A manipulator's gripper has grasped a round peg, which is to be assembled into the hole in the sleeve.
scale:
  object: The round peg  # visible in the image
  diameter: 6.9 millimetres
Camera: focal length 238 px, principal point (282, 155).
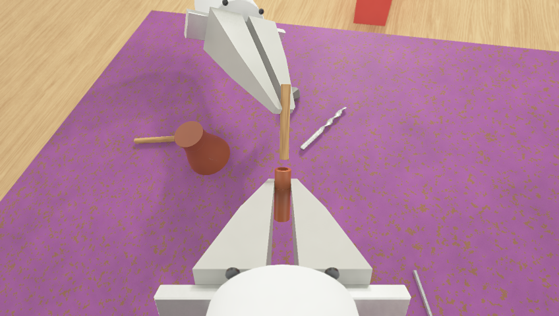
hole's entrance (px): (283, 168)
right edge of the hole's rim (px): (288, 169)
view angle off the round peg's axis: 76.2°
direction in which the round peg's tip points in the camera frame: [-0.02, 0.97, 0.23]
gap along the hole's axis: 7.3 mm
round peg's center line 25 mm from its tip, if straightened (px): (284, 125)
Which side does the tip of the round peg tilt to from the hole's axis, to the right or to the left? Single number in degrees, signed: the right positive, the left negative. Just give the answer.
+0.1
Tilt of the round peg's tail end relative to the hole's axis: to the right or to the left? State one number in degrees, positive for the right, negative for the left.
-0.1
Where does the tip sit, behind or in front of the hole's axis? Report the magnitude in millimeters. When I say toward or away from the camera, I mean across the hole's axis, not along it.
Can't tell exactly from this view: probably between 0.0 mm and 11.0 mm behind. I'd look again from closer, or from another side.
